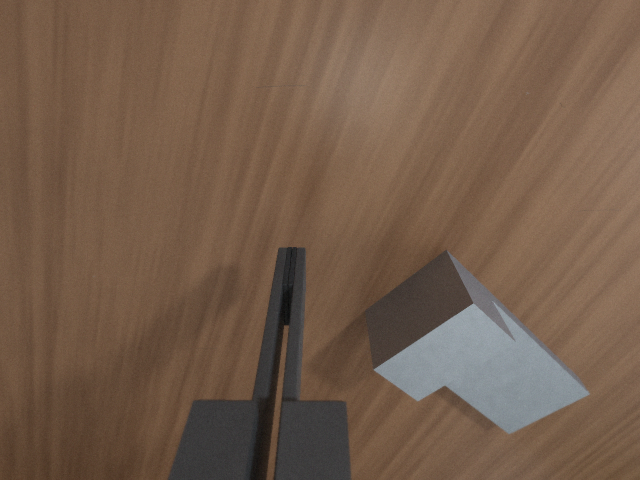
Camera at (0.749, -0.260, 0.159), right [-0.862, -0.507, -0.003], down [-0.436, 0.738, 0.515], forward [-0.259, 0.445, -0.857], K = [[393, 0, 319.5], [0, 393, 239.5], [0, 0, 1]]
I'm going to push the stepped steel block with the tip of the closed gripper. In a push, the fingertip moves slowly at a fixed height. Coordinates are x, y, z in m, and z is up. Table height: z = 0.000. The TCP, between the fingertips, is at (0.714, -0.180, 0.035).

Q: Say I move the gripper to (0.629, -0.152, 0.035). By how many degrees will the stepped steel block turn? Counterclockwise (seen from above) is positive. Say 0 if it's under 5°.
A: 18
